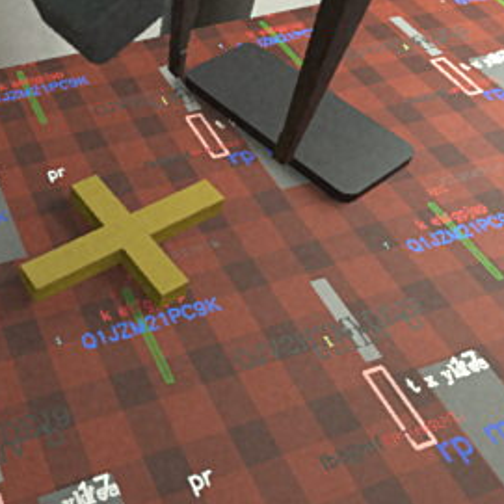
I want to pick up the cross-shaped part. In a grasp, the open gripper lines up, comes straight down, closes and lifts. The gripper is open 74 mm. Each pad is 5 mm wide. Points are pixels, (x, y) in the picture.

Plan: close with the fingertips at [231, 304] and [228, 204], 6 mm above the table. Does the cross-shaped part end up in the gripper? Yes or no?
No
